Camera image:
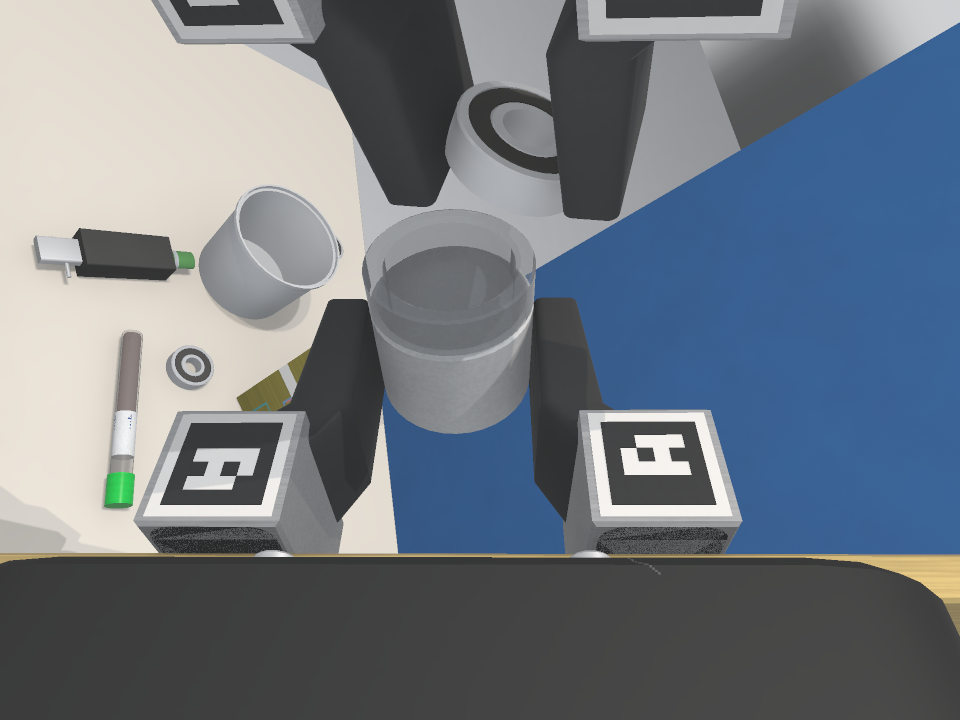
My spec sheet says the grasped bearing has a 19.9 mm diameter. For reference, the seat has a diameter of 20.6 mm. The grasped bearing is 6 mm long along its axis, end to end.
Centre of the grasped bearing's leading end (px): [514, 164]
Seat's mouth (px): [448, 260]
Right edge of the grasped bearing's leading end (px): [579, 180]
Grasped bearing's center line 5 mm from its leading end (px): [527, 134]
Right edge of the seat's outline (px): [515, 258]
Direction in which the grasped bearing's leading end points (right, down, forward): [-0.31, 0.54, 0.78]
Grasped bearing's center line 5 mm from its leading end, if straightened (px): [514, 130]
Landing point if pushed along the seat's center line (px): [512, 249]

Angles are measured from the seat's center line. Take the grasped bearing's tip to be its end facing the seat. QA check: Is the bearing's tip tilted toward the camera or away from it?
The tip is tilted 6.6° away from the camera.

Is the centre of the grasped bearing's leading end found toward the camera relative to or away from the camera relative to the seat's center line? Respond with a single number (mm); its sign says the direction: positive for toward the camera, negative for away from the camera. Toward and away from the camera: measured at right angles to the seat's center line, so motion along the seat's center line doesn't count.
-2.3

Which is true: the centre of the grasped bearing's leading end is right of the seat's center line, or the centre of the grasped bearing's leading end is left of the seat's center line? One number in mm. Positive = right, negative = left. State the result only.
9.8

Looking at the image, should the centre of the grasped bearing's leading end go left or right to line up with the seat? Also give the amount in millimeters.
9.8 mm left
